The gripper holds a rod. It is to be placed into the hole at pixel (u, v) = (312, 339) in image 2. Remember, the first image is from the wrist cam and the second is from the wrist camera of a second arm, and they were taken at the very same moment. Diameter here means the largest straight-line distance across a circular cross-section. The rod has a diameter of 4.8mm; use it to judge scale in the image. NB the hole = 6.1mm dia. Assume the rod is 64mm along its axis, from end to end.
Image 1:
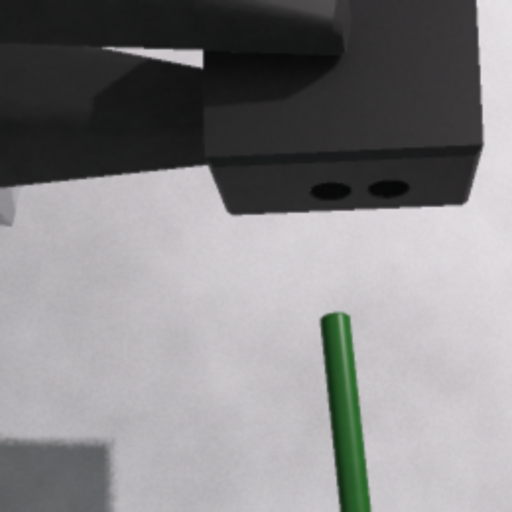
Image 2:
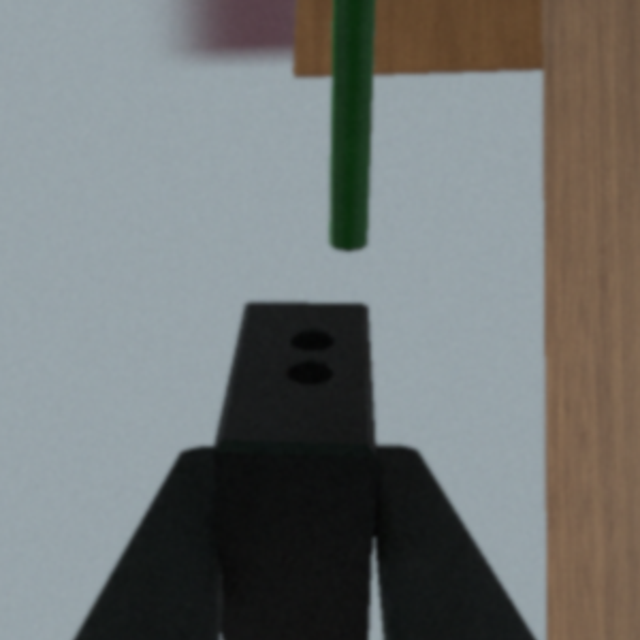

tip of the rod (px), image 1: (334, 316)
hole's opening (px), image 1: (388, 189)
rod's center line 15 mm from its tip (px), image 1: (344, 411)
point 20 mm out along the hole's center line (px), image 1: (393, 318)
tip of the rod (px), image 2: (348, 246)
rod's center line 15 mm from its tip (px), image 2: (351, 122)
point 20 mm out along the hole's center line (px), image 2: (312, 204)
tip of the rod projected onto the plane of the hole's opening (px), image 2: (345, 373)
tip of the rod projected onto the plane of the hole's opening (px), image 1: (330, 204)
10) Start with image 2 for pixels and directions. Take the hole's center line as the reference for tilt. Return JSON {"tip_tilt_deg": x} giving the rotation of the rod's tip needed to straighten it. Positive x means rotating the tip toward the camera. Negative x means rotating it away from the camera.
{"tip_tilt_deg": -4}
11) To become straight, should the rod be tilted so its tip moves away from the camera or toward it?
It should be tilted so its tip moves away from the camera.
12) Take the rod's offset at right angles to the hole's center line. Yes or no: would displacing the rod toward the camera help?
No
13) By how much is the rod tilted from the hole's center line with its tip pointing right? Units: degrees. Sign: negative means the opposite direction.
0
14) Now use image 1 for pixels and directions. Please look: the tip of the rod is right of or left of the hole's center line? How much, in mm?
9.0 mm left
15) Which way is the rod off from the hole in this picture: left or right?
left
